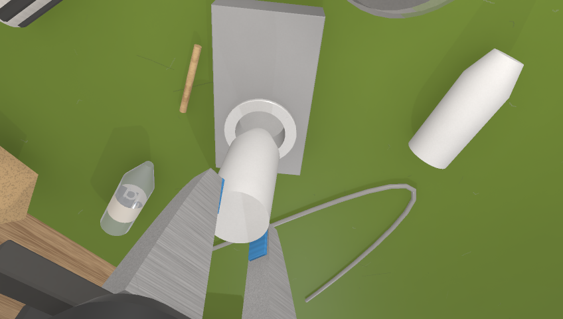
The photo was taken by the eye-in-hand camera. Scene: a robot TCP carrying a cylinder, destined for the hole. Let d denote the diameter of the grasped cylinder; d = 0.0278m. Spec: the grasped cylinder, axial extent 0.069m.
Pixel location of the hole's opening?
[260, 133]

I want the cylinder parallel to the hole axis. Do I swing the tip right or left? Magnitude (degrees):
3° left

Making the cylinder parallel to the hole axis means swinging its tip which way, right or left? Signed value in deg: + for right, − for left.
-3

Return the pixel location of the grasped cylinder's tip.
[258, 141]

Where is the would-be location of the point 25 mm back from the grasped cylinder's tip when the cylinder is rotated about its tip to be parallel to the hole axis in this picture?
[254, 166]

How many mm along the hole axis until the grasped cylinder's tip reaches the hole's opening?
7.8 mm

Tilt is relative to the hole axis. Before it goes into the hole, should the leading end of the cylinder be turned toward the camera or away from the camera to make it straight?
toward

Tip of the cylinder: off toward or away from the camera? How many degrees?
Away, 4°

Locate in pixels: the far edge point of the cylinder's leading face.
[256, 153]

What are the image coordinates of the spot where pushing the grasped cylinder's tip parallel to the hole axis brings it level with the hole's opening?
[259, 134]

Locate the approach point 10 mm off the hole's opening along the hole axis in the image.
[258, 142]

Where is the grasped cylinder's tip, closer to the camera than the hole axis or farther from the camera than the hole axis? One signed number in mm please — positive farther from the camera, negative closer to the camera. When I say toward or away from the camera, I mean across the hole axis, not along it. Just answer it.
0.3

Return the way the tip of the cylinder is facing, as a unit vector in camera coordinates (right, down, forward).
[0.08, -0.53, 0.85]
